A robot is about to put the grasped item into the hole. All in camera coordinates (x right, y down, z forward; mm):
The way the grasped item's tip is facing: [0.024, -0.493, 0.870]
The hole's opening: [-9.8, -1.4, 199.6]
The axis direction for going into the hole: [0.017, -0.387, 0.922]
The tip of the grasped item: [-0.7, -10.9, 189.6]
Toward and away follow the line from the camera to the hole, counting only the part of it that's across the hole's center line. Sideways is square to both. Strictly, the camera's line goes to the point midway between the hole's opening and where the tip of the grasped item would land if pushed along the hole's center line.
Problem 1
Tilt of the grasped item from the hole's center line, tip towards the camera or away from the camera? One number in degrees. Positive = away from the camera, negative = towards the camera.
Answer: -7
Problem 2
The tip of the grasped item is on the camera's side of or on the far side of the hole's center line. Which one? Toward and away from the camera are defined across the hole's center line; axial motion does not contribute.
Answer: Camera's side
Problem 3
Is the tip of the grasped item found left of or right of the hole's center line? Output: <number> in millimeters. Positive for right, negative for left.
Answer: 7.6
